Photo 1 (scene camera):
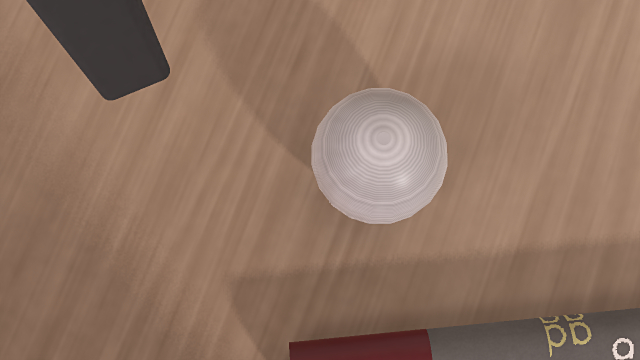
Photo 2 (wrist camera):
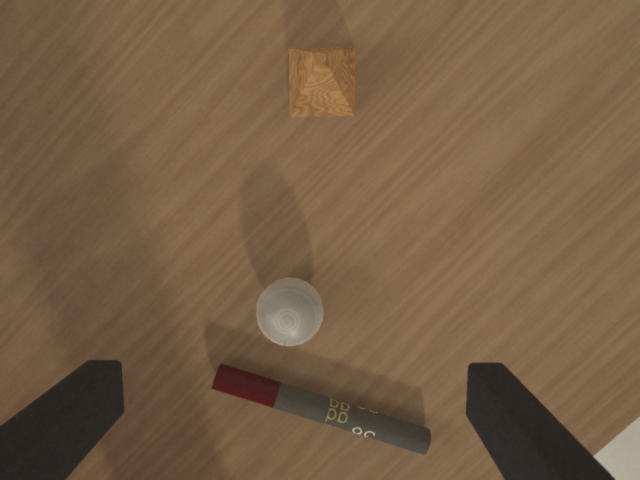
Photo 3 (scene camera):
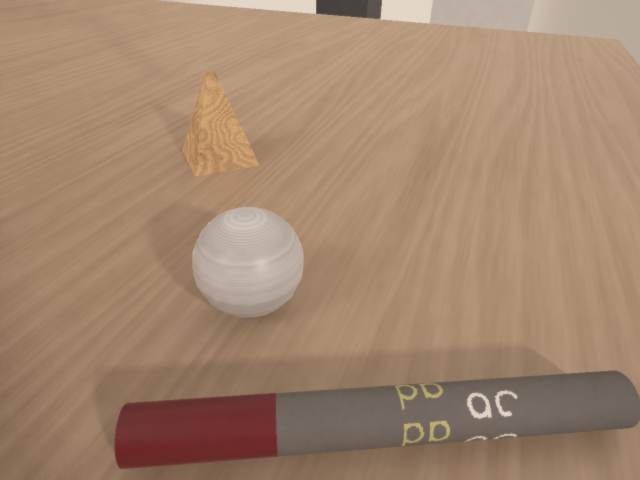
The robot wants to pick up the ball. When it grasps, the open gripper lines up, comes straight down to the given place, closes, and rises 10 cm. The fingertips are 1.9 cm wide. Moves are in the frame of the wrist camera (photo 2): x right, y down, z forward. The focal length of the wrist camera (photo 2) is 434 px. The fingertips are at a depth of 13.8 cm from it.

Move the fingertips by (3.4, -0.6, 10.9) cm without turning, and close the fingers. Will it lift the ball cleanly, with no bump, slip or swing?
No
